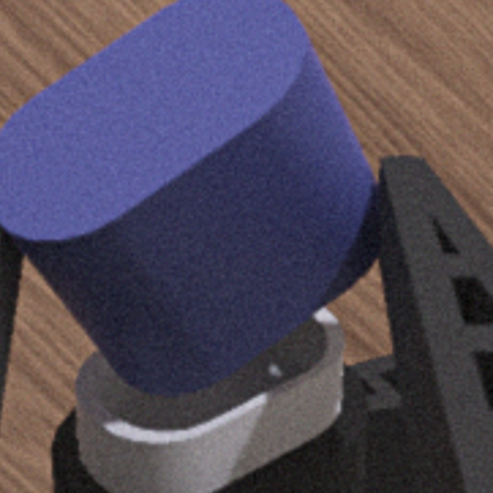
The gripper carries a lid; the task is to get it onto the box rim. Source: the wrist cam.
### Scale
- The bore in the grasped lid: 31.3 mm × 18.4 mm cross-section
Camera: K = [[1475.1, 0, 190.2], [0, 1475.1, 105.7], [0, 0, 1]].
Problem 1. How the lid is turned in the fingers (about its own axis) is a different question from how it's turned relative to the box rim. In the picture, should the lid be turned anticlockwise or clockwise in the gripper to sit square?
clockwise
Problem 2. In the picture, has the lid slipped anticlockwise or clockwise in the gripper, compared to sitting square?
anticlockwise
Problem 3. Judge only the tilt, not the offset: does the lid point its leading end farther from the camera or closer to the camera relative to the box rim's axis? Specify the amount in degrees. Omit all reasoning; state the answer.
farther, 16.9°
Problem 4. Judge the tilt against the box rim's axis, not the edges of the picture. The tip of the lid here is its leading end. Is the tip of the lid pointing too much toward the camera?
No
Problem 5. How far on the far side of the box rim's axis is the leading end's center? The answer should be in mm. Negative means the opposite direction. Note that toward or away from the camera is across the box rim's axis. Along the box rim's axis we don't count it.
4
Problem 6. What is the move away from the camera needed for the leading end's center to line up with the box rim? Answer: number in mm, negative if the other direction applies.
-4
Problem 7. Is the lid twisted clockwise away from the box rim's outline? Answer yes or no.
Yes
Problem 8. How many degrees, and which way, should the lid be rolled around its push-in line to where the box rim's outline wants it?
11.6° counterclockwise.
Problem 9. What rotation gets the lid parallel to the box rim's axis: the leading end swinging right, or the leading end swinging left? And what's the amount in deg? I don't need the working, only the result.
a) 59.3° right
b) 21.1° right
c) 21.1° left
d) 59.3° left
c
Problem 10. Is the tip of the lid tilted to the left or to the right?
The tip is tilted to the right.
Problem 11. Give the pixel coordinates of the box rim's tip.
[212, 358]
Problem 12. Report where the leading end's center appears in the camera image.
[242, 272]
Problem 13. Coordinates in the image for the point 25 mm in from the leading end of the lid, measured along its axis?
[148, 120]
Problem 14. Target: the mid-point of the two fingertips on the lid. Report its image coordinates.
[200, 200]
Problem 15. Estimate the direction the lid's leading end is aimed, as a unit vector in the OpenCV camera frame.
[0.37, 0.65, 0.67]
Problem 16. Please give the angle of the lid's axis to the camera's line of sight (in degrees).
41.7°
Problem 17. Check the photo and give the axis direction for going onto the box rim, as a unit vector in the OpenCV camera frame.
[0.01, 0.87, 0.49]
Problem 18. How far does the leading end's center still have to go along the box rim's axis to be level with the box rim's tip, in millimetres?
8 mm
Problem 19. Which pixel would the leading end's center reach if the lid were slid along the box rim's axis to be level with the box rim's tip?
[242, 332]
